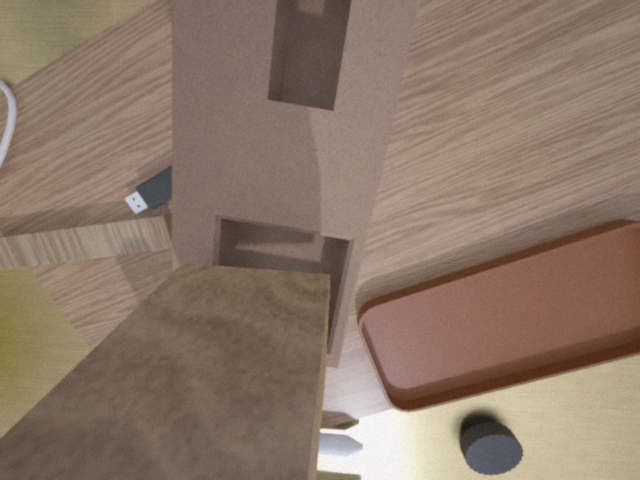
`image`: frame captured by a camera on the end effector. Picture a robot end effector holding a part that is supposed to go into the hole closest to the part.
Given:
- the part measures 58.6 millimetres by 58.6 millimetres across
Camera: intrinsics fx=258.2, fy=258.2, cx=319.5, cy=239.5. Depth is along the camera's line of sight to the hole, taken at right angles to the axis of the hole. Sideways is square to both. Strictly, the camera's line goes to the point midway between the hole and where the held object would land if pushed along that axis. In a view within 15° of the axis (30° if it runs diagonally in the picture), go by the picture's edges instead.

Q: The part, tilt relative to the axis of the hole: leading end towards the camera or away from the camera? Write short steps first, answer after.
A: If it were straight, the part would be seen about 37° from end-on
It's seen about 49° from end-on
Its back end leans 49 - 37 = 12° away from the camera, so its leading end points towards the camera
So: Towards
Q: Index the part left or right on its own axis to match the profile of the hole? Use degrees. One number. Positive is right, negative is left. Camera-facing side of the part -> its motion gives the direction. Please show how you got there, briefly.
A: Across its leading end, its midline runs from [198, 317] to [327, 329]
Matched to the hole, that would run from [196, 310] to [327, 335]
So it's rolled about 7° left
So: 7
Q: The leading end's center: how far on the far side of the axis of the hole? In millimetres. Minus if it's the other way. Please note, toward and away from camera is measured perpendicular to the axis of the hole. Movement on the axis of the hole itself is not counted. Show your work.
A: Leading end at [261, 323], hole at [276, 289]
Gap along the axis ≈ 13.2 mm
Pushed straight in, it lands at [268, 307]
Its miss has a component of 19.7 px away from the camera
Scale that way ≈ 1.83 px/mm
Offset = 19.7 / 1.83 = 10.8 mm
So: 10.8
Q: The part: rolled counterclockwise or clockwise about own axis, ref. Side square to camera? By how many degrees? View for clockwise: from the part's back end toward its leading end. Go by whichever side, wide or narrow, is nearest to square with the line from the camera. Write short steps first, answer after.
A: Across its leading end, its midline runs from [198, 317] to [327, 329]
Square to the camera, that would run from [197, 299] to [322, 345]
So it's rolled about 20° counterclockwise
So: Counterclockwise, 20 deg
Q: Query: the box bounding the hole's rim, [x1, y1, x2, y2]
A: [213, 219, 349, 350]
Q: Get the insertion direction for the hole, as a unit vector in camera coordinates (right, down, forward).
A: [0.04, -0.28, 0.96]
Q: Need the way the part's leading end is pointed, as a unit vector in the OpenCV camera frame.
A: [0.10, -0.47, 0.88]
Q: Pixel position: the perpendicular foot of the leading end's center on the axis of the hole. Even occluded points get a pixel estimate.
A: [270, 303]
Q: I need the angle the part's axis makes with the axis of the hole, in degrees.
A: 12 deg
